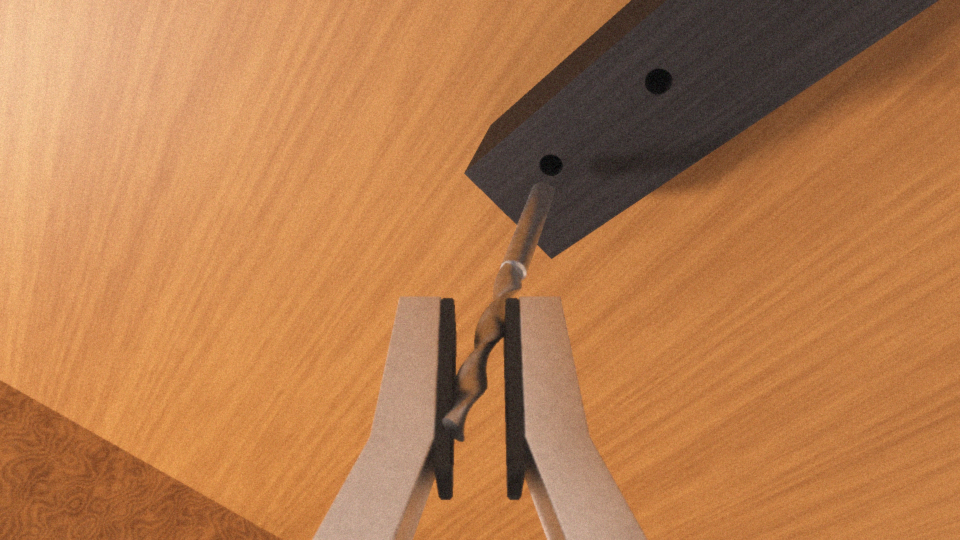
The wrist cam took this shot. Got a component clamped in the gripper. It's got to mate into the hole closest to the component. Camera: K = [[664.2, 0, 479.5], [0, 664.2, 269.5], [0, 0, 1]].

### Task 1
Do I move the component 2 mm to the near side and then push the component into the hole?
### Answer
Yes. It's already straight, so go ahead.
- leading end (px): [543, 191]
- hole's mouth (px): [551, 165]
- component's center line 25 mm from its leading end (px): [511, 276]
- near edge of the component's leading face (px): [546, 181]
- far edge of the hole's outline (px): [547, 175]
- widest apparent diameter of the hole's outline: 24 px
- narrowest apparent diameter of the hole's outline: 21 px
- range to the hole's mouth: 12.0 cm
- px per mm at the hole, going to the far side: 5.0
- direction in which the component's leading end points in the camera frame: [0.26, -0.58, 0.77]
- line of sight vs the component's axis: 31°
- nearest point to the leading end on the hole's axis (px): [545, 182]
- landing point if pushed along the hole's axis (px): [549, 173]
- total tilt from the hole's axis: 1°
